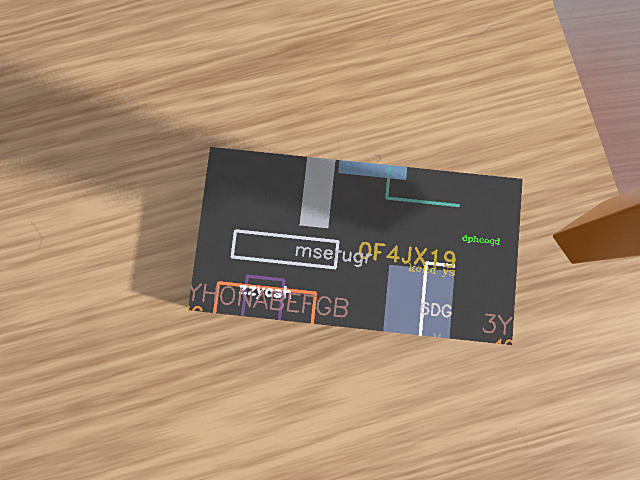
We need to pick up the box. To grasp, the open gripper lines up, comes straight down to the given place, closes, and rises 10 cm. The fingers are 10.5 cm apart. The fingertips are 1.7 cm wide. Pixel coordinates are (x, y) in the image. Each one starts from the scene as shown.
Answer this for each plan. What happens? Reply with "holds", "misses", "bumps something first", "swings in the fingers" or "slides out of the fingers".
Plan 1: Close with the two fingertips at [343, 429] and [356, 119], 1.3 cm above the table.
holds
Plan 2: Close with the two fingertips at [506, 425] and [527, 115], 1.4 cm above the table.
holds
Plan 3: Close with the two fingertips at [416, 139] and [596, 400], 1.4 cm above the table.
slides out of the fingers
